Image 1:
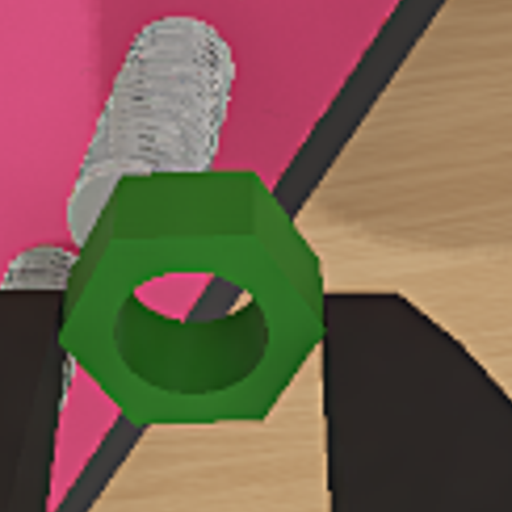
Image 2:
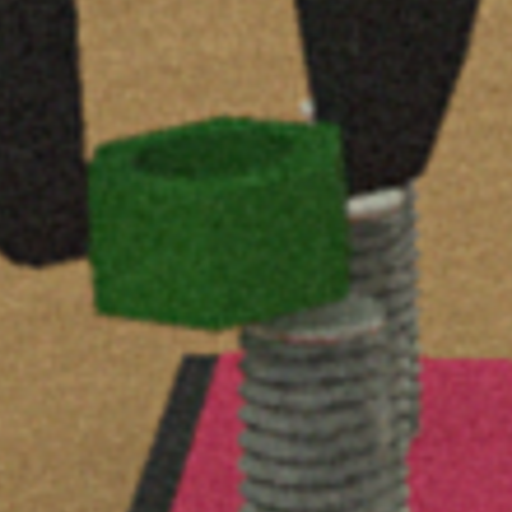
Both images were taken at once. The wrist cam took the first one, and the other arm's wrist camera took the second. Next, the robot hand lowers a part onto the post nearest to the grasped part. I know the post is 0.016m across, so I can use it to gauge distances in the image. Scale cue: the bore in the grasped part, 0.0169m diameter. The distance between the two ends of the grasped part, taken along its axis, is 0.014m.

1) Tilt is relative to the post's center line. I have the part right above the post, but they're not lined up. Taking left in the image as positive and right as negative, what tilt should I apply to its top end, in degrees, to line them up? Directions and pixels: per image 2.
-5.2°

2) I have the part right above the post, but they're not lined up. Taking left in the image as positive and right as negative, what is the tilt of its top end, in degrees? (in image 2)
5.2°

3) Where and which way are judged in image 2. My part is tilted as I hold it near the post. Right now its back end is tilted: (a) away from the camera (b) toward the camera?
b

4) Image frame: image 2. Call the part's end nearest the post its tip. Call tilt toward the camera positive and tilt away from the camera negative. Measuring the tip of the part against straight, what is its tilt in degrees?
-2.5°
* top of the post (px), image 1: (129, 224)
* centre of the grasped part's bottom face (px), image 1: (194, 264)
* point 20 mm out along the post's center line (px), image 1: (97, 326)
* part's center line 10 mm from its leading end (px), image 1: (191, 315)
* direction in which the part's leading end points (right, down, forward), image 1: [0.00, -0.54, 0.84]
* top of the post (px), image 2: (312, 308)
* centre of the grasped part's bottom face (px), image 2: (226, 284)
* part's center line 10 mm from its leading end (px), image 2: (216, 189)
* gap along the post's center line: 2 mm
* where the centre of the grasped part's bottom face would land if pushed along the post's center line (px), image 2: (227, 308)
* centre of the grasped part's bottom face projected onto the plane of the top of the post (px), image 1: (197, 252)

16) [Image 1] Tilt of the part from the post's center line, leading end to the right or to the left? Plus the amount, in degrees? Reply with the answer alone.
left, 5.5°

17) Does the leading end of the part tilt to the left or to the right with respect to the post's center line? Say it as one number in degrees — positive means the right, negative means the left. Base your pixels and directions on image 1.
-5.5
